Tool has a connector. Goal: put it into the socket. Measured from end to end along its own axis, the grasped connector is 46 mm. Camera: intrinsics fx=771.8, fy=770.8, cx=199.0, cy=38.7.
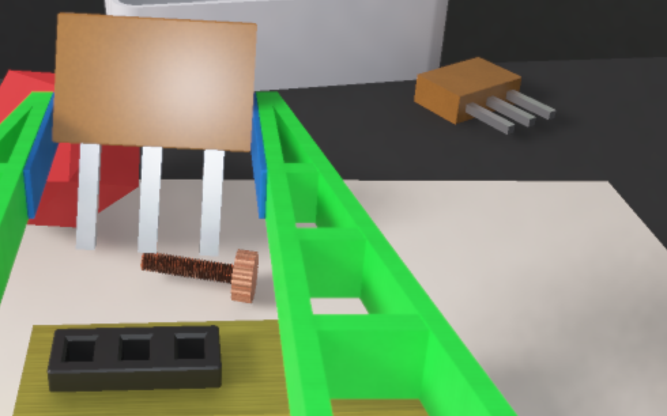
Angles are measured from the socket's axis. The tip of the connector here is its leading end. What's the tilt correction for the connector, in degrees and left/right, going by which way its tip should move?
5.0° right
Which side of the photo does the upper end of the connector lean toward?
The right.
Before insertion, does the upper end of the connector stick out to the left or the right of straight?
right
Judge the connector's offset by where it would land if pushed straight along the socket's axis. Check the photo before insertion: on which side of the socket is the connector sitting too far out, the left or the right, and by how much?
The right, 3 mm
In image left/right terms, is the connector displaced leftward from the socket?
No
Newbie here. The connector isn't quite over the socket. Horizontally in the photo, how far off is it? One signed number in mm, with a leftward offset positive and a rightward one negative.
-3 mm
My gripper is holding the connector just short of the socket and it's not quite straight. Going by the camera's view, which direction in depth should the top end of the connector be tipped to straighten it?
Toward the camera
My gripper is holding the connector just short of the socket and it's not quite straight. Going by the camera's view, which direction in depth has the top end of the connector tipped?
Away from the camera
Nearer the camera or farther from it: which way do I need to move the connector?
Farther from it.
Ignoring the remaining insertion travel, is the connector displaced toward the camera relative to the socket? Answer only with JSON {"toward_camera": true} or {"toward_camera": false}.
{"toward_camera": true}
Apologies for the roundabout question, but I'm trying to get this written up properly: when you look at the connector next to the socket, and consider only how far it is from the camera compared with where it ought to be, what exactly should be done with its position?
Move it farther from the camera
